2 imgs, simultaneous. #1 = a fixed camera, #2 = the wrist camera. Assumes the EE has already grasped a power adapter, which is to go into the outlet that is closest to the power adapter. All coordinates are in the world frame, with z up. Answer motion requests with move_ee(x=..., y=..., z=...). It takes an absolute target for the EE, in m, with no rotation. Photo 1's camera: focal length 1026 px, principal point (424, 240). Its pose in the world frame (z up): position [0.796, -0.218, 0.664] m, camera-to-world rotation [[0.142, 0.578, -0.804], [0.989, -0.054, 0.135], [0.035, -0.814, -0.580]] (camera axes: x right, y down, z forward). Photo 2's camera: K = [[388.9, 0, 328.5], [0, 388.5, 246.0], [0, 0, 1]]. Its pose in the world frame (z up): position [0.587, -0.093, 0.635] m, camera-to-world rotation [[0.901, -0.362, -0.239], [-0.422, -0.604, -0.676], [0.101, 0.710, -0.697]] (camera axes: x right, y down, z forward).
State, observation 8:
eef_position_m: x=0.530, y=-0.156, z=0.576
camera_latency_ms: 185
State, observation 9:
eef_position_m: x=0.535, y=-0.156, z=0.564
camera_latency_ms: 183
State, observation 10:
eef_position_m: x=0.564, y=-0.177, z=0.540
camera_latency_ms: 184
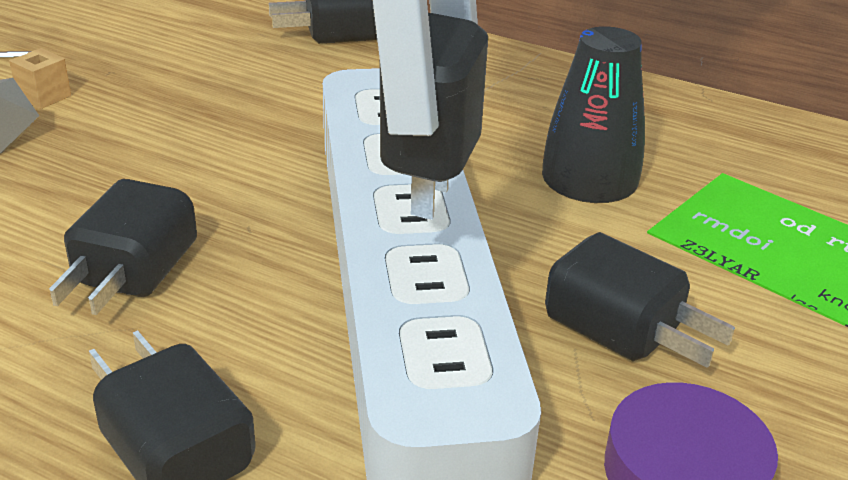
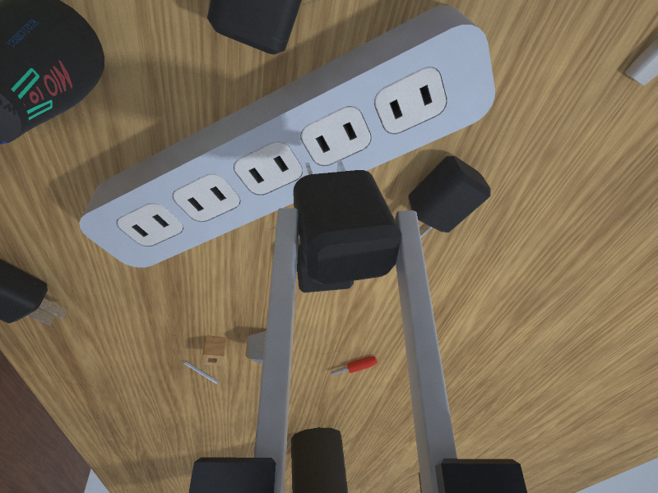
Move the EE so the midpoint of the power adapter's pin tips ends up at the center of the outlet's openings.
move_ee(x=0.572, y=-0.178, z=0.521)
